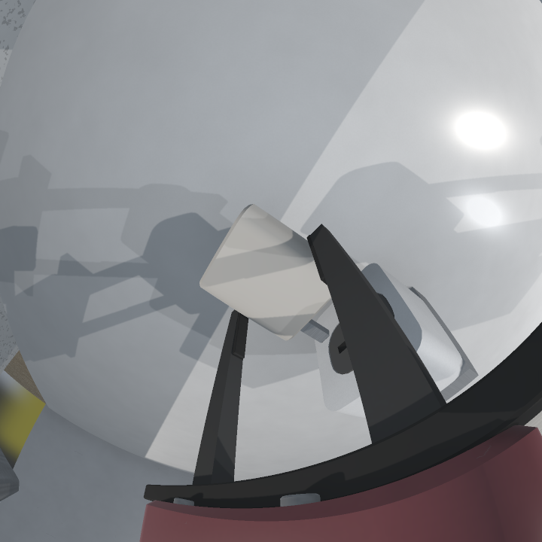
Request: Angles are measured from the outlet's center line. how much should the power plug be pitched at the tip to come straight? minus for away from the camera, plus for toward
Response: -7°
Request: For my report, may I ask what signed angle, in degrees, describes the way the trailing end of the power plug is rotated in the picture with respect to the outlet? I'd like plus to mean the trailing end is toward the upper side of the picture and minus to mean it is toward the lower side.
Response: +5°
